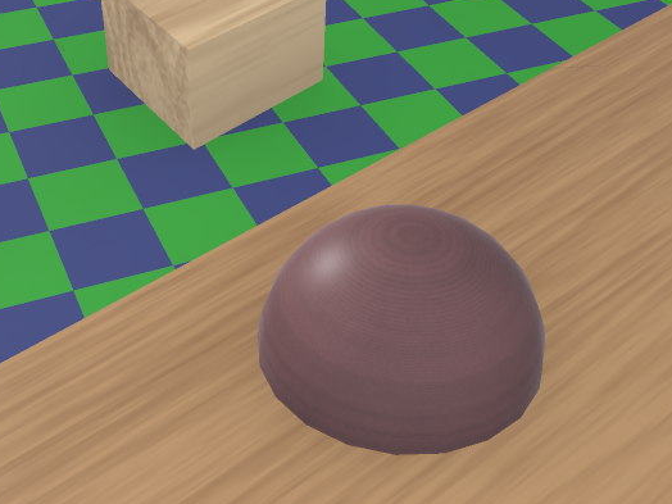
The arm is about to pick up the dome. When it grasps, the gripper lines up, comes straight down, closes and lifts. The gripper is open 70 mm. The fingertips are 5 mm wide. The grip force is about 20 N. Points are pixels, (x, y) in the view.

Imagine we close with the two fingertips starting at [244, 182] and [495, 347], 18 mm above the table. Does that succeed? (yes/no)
no
